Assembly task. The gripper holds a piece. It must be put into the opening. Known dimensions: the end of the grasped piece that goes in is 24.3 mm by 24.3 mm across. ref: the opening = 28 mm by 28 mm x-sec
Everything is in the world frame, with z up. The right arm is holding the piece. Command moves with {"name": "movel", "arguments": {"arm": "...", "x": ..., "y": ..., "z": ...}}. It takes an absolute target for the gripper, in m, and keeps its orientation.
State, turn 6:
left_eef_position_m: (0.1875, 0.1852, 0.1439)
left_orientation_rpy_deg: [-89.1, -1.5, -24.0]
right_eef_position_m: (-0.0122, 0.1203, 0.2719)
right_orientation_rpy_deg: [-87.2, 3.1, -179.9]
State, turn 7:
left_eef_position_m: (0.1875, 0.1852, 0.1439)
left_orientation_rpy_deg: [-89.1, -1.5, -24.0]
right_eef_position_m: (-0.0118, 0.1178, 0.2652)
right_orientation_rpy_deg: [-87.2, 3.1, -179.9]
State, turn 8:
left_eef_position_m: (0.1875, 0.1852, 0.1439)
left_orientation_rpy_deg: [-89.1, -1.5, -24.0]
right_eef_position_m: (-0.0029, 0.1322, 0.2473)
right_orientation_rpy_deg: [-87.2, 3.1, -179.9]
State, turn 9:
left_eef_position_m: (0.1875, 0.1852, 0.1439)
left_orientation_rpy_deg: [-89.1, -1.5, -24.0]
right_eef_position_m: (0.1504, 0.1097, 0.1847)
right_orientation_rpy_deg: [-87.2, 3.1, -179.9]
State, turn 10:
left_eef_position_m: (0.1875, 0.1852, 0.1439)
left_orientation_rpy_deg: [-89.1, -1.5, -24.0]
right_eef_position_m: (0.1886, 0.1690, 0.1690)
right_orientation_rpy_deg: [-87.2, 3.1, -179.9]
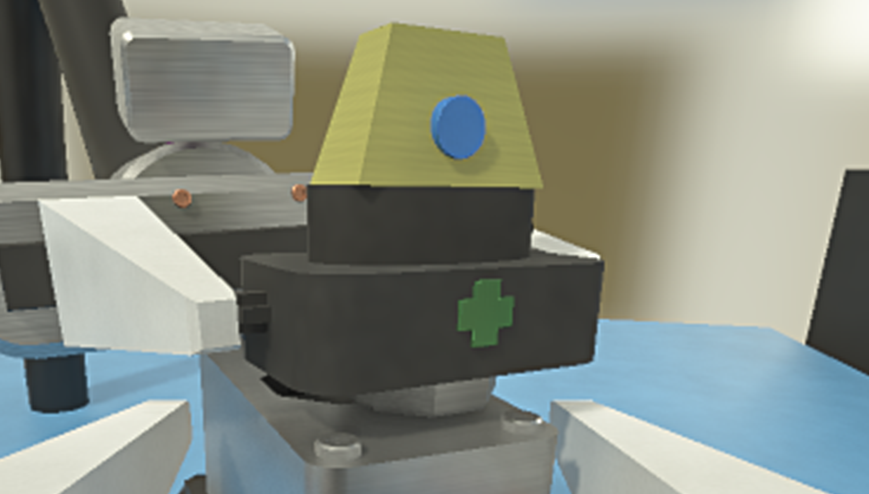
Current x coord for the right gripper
0.1886 m
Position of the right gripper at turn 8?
(-0.0029, 0.1322, 0.2473)
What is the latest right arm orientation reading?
[-87.2, 3.1, -179.9]
